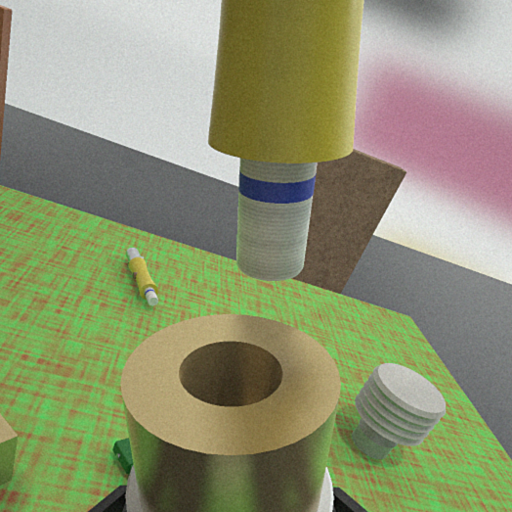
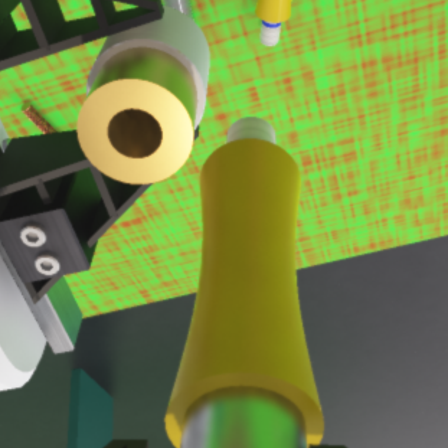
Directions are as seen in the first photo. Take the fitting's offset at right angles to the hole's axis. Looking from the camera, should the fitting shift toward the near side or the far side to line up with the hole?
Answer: Near side

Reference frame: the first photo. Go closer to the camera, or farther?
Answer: Closer.

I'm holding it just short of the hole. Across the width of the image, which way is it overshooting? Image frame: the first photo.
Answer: To the right.

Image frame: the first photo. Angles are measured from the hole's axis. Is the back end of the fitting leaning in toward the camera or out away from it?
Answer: toward
